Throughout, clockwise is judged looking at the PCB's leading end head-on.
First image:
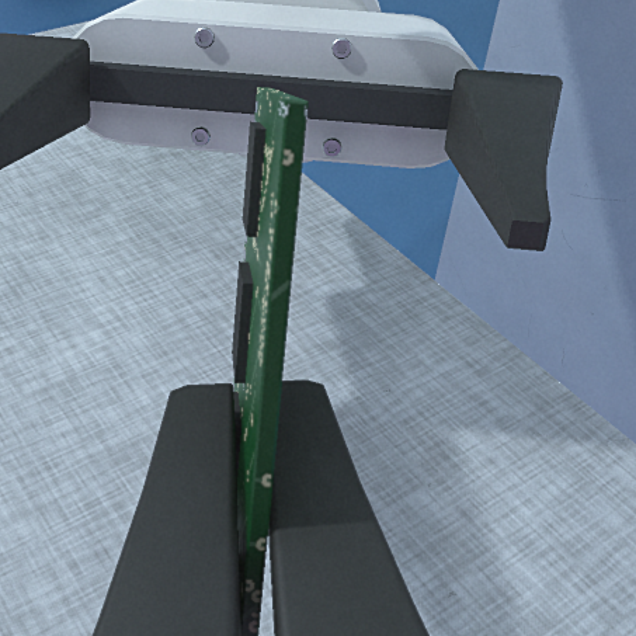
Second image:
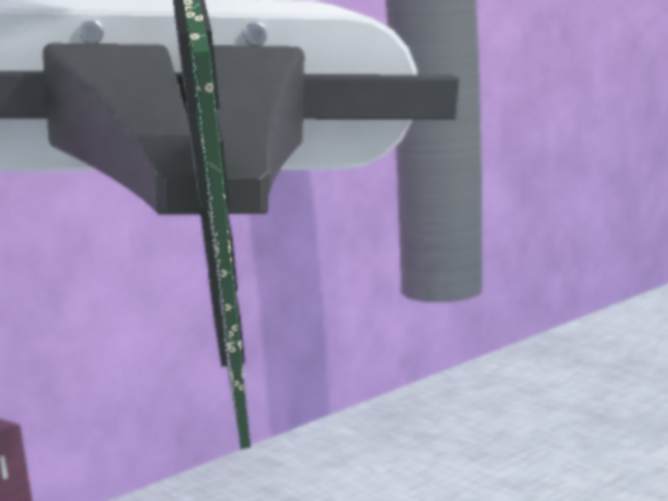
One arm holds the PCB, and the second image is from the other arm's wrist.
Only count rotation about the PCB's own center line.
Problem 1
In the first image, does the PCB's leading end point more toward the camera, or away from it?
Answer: Away

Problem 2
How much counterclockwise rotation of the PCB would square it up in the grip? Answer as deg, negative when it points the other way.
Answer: -7
